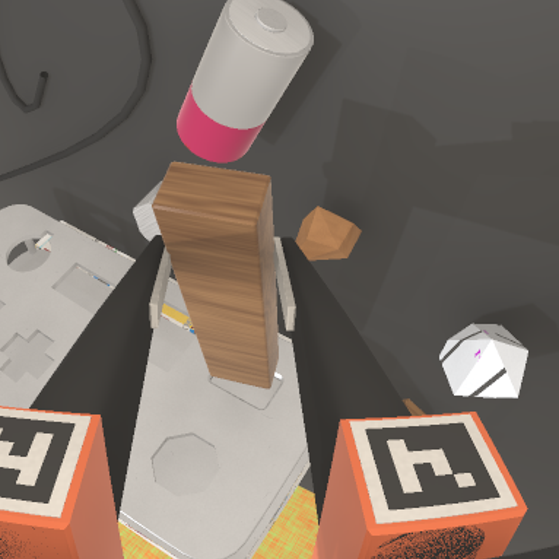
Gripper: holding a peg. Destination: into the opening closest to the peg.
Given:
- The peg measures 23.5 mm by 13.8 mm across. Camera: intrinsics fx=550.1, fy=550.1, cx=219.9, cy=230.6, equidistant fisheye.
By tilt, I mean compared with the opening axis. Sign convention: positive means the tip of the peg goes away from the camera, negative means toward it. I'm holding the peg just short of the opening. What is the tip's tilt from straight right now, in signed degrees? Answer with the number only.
7

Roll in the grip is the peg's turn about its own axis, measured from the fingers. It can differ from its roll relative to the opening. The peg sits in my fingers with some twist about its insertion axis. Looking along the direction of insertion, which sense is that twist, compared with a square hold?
Clockwise

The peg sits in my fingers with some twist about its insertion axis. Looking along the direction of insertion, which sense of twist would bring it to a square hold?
Counterclockwise

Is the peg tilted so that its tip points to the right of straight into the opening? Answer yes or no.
yes

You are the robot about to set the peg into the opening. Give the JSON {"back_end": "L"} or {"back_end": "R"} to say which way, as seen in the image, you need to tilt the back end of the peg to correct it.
{"back_end": "R"}

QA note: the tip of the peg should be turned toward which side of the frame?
Left

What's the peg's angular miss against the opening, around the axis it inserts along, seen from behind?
16 degrees counterclockwise
